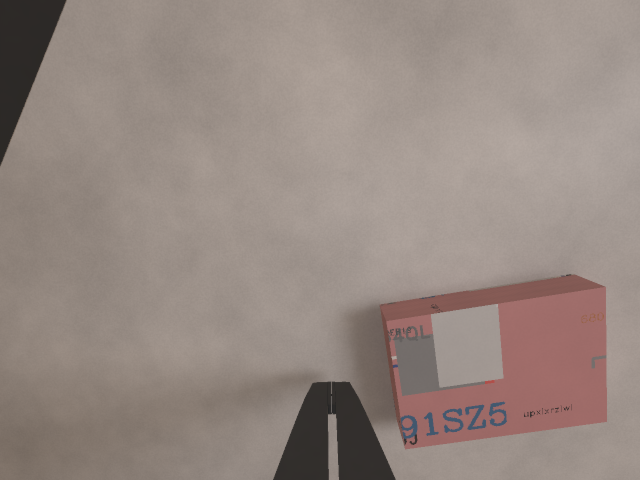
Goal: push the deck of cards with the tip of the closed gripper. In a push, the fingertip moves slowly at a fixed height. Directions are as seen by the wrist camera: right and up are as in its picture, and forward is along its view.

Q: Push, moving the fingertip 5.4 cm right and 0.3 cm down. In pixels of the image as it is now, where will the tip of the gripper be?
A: [448, 392]

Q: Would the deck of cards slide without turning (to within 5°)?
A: No.

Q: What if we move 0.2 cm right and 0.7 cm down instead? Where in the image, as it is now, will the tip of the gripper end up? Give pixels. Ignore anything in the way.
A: [336, 401]

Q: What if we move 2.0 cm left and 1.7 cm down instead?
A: [287, 422]

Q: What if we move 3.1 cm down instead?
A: [331, 454]

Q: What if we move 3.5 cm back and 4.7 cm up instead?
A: [334, 295]
